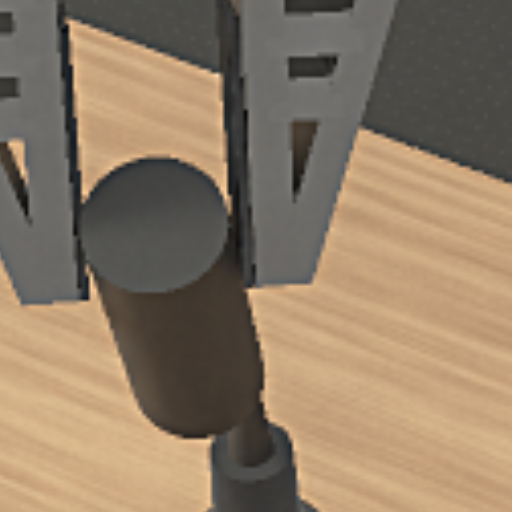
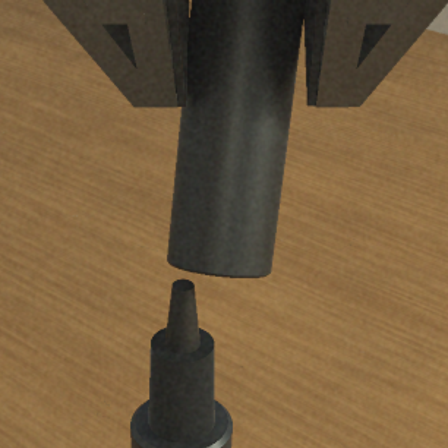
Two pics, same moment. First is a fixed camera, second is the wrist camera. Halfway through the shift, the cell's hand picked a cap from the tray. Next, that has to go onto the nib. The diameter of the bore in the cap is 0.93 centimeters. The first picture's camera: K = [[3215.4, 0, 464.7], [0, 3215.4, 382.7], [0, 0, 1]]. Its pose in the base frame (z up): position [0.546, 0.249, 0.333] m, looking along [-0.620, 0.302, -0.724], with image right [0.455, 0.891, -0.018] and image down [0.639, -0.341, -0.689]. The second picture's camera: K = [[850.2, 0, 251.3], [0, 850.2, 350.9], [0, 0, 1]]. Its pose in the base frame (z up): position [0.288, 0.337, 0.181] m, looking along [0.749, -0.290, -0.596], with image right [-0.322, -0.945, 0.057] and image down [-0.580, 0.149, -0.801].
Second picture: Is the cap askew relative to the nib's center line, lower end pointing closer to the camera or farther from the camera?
Closer
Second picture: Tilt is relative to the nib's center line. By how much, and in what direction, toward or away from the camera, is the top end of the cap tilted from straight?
22° away from the camera
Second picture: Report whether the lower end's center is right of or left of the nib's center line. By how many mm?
Right, 3.9 mm
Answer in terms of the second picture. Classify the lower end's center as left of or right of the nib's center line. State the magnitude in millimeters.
Right, 3.9 mm
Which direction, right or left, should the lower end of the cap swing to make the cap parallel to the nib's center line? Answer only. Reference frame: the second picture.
Right
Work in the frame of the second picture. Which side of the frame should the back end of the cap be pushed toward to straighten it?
Left
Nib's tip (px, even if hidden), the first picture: [245, 387]
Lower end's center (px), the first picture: [198, 377]
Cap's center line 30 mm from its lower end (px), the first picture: [157, 236]
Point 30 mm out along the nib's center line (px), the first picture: [219, 129]
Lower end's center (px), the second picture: [218, 268]
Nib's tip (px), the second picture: [183, 285]
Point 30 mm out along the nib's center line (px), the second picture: [186, 1]
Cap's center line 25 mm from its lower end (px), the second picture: [245, 27]
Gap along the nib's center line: 2.2 mm
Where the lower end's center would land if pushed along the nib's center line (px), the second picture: [218, 285]
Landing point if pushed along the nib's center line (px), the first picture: [200, 395]
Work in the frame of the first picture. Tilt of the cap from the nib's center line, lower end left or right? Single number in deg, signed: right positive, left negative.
4
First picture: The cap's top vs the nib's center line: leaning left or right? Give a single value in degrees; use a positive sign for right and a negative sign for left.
-4
